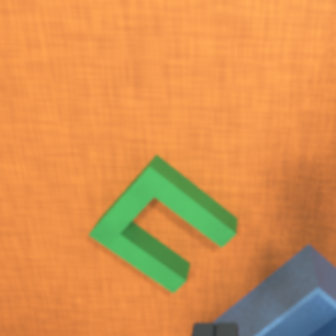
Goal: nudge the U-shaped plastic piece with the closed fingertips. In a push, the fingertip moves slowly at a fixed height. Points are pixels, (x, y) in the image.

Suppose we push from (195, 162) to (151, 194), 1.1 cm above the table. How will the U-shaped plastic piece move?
It slides, and turns counterclockwise by about 20° (seen from above).
